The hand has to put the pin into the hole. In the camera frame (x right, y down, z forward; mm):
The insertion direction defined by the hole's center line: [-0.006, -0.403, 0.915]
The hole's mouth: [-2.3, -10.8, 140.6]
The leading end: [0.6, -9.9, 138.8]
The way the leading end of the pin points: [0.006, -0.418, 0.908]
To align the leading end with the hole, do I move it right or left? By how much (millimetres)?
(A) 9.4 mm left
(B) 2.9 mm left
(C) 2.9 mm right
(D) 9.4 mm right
B
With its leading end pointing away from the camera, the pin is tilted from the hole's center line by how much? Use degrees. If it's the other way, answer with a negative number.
-1
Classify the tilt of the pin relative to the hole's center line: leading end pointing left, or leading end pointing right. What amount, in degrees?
right, 1°
